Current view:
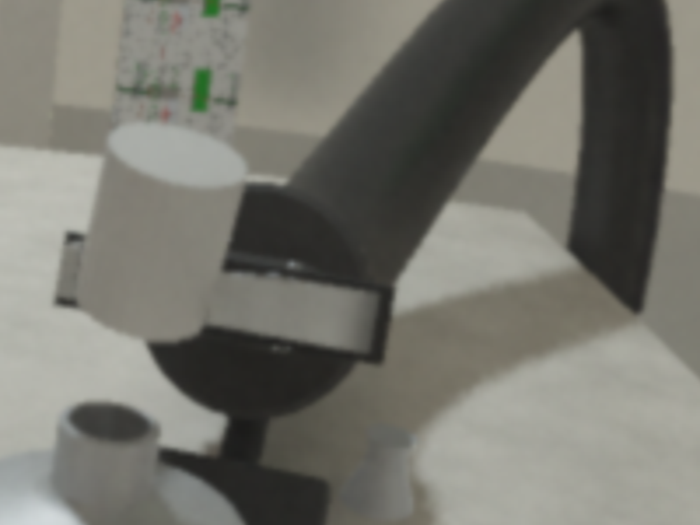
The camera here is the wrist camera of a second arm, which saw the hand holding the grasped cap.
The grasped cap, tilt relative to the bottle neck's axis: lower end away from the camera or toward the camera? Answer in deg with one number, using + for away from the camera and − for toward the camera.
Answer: 11

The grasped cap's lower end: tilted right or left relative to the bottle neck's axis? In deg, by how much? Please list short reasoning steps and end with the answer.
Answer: Lower end at (140, 303)
30 mm back along its center line: (177, 157)
If it were straight, that would be at (160, 143)
The difference has a component of 18.1 px right
At about 5.74 px/mm, that's 18.1 / 5.74 = 3.2 mm
Its tail end leans asin(3.2 / 30) = 6° that way, so its lower end points left
Final answer: 6° left

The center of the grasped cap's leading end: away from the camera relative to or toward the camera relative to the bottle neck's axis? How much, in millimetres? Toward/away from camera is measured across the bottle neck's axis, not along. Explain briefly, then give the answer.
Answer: Lower end at (140, 303), bottle neck at (109, 421)
Gap along the axis ≈ 22.6 mm
Pushed straight on, it lands at (125, 414)
Its miss has a component of 9.0 px away from the camera
Scale that way ≈ 2.2 px/mm
Offset = 9.0 / 2.2 = 4.1 mm
Final answer: 4.1 mm away
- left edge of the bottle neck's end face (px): (58, 414)
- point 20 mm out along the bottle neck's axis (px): (122, 322)
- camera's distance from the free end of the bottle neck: 23.2 cm
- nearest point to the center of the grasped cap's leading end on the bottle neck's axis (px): (124, 308)
